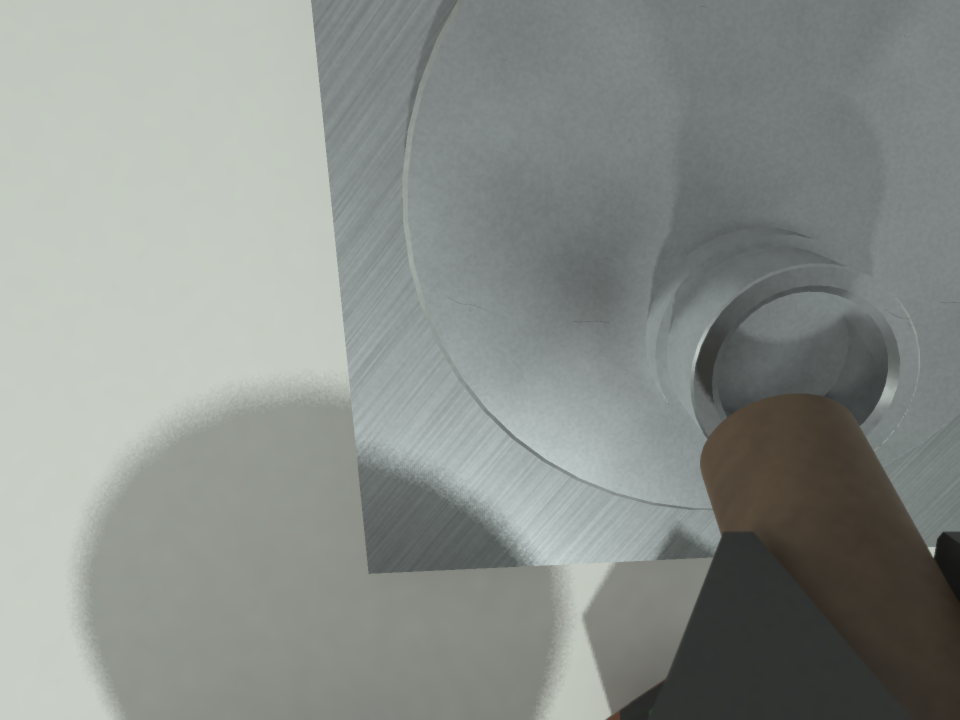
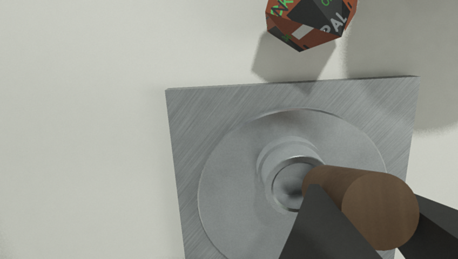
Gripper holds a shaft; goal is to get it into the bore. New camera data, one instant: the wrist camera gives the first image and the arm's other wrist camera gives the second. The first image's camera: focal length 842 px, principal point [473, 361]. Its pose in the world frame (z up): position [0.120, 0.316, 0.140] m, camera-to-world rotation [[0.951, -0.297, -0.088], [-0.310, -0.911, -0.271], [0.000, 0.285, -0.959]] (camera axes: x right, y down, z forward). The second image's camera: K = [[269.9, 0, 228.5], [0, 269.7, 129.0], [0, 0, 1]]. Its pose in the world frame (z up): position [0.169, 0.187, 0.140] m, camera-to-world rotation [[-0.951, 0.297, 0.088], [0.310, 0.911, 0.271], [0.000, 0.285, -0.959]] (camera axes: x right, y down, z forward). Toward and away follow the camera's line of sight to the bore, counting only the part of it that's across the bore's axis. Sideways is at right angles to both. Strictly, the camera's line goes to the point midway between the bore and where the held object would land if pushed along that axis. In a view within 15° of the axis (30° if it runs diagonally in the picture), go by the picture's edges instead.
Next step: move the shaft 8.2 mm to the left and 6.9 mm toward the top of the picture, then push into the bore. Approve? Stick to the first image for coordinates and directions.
No. That move goes the wrong way. Swing the shaft's back end 21° toward the top of the picture, pivoting on its tip. Shift the shaft 8.2 mm to the right and 6.9 mm toward the top of the picture. Then slide it straight in.
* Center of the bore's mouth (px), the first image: [805, 377]
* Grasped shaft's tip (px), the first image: [779, 453]
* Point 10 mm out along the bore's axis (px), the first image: [832, 398]
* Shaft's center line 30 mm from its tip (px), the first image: [859, 639]
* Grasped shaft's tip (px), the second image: [326, 189]
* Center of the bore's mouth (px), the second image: [299, 187]
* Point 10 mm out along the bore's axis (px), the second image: [304, 198]
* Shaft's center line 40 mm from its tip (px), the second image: [370, 207]
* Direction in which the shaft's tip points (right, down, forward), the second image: [0.02, 0.08, 1.00]
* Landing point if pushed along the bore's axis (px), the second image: [316, 175]
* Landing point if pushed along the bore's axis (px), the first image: [748, 418]
